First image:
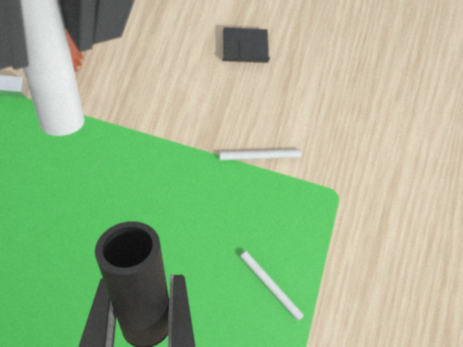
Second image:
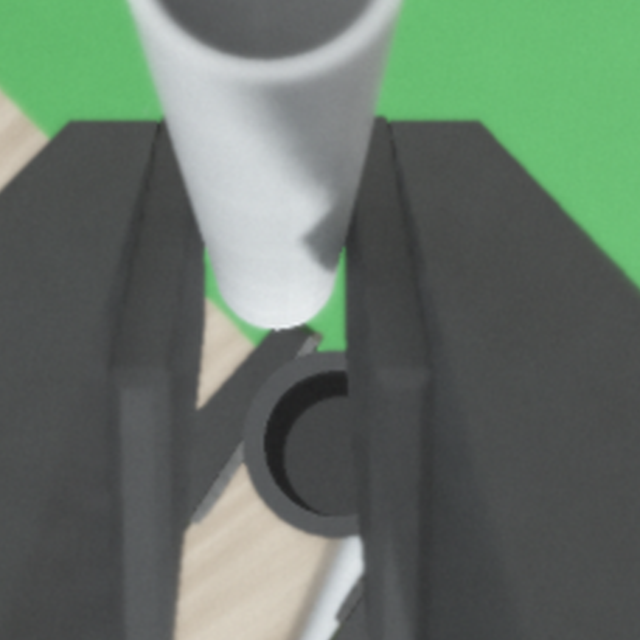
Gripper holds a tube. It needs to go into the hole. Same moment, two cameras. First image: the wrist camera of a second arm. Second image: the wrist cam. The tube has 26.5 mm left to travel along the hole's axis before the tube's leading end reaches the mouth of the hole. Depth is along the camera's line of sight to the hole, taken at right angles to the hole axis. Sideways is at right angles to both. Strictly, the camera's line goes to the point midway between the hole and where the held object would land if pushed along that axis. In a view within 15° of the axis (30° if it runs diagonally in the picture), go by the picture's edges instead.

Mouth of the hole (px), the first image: (127, 246)
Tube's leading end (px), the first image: (62, 122)
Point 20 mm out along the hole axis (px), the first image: (109, 174)
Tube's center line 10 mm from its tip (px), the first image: (48, 66)
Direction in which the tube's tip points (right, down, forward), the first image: [-0.06, 0.71, 0.70]
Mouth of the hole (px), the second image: (336, 443)
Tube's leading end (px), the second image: (275, 268)
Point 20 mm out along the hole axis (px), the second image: (328, 430)
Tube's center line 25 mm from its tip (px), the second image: (273, 206)
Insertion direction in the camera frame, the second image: [0.05, 0.18, 0.98]
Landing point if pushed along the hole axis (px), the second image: (295, 314)
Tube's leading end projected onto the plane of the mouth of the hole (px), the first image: (95, 224)
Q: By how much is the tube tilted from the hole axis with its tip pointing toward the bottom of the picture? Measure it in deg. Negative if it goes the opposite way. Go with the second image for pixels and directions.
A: -1
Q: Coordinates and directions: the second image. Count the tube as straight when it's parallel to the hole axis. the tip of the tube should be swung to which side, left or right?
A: right
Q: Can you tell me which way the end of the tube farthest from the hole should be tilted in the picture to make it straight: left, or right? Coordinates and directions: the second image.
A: Left
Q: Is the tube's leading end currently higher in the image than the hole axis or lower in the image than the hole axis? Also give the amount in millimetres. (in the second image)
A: Higher, 8.6 mm
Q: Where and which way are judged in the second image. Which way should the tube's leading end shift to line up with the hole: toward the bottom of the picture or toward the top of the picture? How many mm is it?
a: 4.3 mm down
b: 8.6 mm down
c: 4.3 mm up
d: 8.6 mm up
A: b
